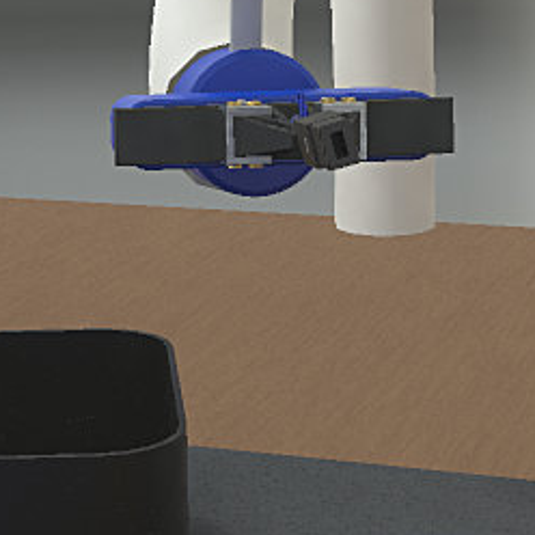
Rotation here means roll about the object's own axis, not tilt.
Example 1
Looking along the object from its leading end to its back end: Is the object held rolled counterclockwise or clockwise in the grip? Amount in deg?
14 degrees counterclockwise
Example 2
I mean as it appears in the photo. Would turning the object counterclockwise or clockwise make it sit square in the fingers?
clockwise
